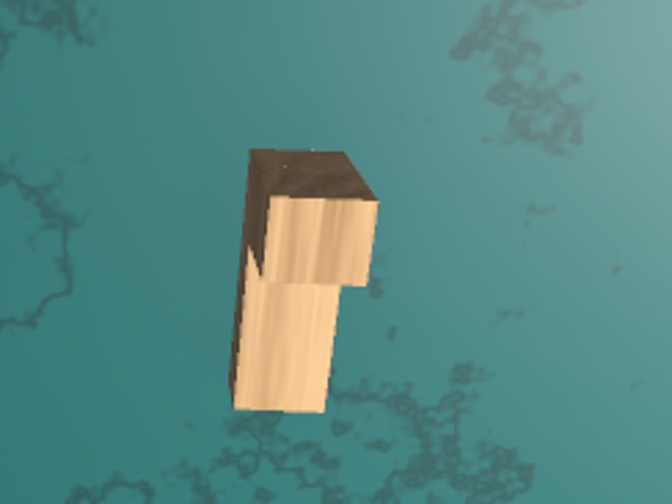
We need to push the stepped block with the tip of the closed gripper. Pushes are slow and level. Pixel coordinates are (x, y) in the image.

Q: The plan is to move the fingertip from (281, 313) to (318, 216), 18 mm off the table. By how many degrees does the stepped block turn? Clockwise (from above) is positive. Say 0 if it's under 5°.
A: 0
